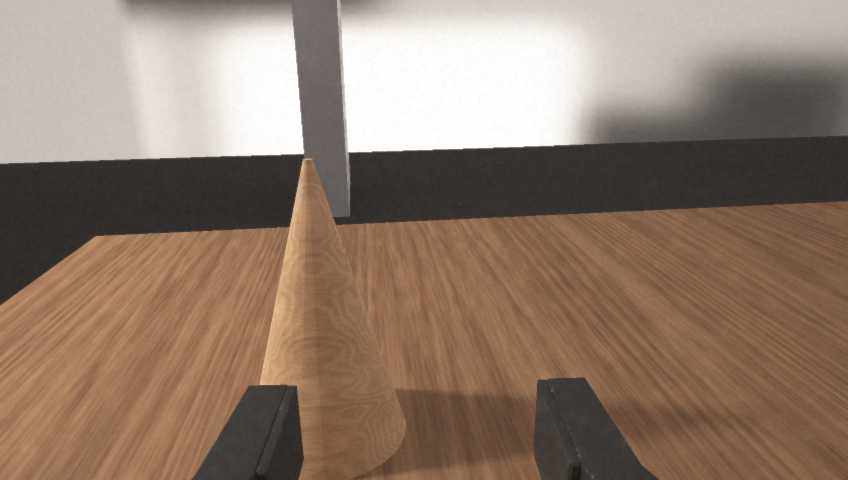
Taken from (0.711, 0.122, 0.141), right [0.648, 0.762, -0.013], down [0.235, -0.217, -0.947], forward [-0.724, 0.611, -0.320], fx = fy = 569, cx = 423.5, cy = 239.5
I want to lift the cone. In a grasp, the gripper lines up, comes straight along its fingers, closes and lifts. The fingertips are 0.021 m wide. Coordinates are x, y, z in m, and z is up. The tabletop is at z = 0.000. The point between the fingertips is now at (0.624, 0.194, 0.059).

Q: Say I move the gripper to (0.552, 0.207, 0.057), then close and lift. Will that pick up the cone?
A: No.
